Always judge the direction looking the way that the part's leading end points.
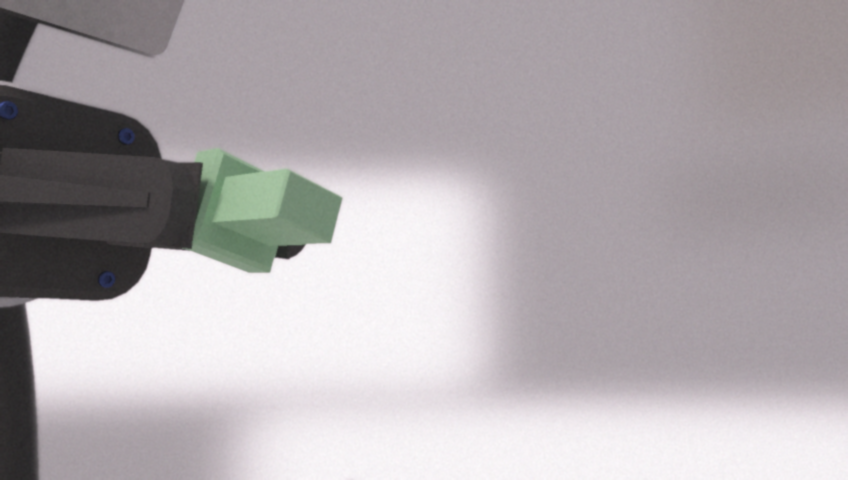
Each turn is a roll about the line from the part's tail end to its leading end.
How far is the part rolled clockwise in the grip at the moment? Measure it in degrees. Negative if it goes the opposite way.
-13
